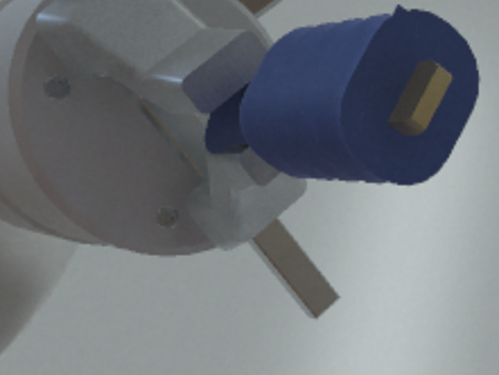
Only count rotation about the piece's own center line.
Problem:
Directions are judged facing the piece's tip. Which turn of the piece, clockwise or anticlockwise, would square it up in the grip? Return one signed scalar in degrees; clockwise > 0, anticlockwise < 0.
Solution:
21
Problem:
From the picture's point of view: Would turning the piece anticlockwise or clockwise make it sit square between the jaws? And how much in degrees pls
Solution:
21 degrees clockwise
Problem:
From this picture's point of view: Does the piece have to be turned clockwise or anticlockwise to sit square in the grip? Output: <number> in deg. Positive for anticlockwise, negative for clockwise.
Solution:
-21
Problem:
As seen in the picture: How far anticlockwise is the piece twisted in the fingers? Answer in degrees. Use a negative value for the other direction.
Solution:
21
